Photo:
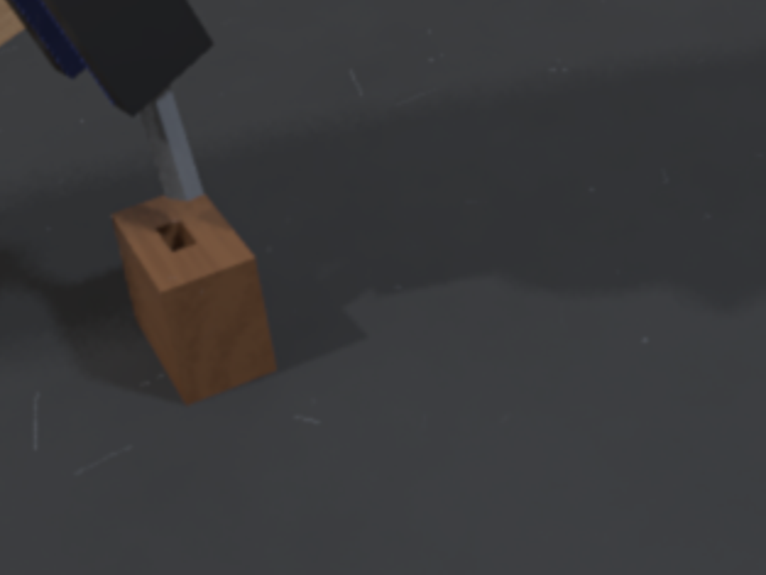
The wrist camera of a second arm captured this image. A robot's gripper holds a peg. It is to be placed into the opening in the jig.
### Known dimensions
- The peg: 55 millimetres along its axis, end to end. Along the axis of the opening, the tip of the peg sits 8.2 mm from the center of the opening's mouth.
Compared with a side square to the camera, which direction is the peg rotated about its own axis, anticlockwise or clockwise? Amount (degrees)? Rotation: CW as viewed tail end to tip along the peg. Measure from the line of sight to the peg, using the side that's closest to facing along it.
Anticlockwise, 23.7°
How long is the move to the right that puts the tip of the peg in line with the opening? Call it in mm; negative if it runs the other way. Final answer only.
-4
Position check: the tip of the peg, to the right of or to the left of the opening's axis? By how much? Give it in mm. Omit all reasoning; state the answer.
Right, 4 mm
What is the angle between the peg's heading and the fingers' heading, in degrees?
28.5°
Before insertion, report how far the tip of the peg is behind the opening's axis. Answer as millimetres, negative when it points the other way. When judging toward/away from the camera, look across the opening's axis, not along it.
+1
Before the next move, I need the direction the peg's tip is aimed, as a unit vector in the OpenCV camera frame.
[0.29, 0.95, 0.10]
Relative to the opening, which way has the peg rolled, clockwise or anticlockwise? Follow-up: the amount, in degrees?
Anticlockwise, 12.5°
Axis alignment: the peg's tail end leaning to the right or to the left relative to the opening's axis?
Left
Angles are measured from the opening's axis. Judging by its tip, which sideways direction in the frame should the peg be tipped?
Left
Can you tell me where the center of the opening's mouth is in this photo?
[175, 235]
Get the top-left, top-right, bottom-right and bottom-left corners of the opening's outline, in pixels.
[155, 227], [179, 218], [196, 242], [172, 251]
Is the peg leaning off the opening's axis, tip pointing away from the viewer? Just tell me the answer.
No
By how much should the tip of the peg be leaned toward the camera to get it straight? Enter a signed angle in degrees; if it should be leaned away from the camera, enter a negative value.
-17.0°
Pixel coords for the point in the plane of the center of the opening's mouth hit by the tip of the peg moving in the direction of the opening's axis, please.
[191, 229]
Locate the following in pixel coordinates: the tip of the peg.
[184, 195]
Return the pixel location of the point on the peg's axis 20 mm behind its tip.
[156, 104]
